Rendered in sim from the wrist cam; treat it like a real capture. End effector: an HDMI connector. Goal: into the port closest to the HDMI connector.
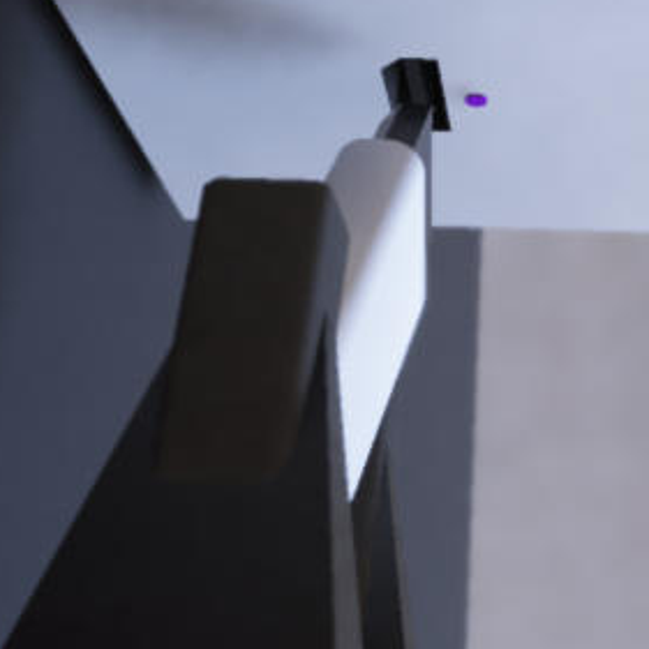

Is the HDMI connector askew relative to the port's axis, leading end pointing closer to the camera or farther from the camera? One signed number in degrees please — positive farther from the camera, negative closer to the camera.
33

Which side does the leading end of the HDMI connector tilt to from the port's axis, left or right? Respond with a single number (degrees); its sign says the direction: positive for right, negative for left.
9

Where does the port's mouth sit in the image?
(416,96)

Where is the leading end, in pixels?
(407,171)

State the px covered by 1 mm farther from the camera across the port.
4.9

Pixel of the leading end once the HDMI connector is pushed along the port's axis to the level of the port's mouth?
(416,96)
